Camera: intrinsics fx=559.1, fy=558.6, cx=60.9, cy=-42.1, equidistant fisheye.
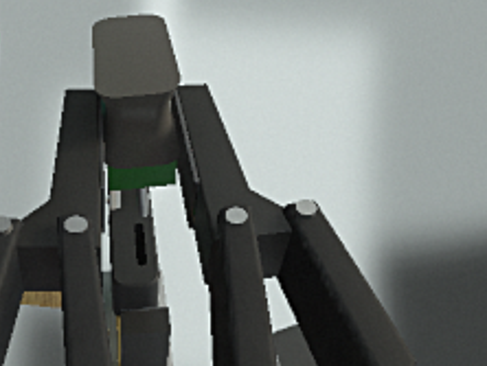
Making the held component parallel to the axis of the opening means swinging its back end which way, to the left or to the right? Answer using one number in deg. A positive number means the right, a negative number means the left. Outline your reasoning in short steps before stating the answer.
Leading end at (141, 196)
50 mm back along its center line: (133, 64)
If it were straight, that would be at (140, 64)
The difference has a component of 7.1 px to the left
At about 3.75 px/mm, that's 7.1 / 3.75 = 1.9 mm
Its back end leans asin(1.9 / 50) = 2° that way, so its leading end points to the right
Answer: 2
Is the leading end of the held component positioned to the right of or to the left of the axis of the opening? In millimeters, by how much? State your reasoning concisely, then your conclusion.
Leading end at (141, 196), opening at (140, 243)
Gap along the axis ≈ 20.3 mm
Pushed straight in, it lands at (140, 237)
Its miss has a component of 0.5 px to the right
Scale that way ≈ 2.99 px/mm
Offset = 0.5 / 2.99 = 0.2 mm
Answer: Right, 0.2 mm
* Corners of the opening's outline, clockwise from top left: (133, 223), (143, 223), (147, 264), (137, 265)
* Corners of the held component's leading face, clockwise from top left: (134, 178), (143, 177), (148, 216), (138, 217)
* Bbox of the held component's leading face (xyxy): [134, 177, 148, 217]
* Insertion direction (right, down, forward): [0.08, 0.93, 0.35]
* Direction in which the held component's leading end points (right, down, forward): [0.12, 0.93, 0.35]
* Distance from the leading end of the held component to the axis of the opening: 2.8 mm
